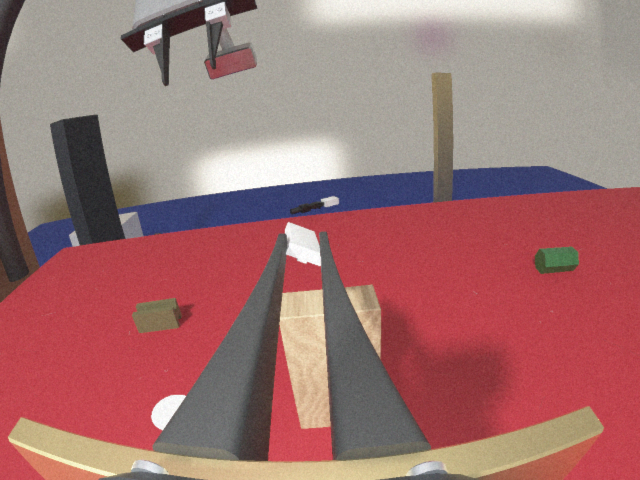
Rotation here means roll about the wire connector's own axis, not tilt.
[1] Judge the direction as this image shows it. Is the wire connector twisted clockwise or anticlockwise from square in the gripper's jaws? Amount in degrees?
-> clockwise, 26.2 degrees
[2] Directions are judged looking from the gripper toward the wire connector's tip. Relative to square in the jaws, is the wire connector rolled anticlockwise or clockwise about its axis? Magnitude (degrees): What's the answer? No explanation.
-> clockwise, 26.2 degrees
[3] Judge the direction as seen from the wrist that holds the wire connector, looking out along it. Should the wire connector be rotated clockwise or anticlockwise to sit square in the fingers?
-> anticlockwise
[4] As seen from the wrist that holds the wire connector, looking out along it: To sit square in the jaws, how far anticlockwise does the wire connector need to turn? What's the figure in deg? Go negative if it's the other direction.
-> 26.2
